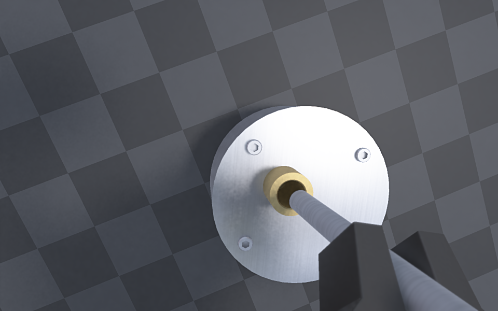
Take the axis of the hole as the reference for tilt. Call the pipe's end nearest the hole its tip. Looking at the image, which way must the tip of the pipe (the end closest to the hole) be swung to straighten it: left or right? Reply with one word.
right
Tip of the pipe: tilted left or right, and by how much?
Left by 7°
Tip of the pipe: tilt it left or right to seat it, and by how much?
Right by 7°
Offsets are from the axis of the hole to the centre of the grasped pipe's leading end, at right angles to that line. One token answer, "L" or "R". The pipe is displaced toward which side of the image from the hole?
R
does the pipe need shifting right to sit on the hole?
no
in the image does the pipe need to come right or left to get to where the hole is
left
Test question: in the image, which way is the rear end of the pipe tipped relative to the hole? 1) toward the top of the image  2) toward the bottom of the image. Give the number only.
2
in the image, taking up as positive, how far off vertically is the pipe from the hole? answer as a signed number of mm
-1.6 mm
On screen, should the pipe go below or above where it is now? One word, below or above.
above
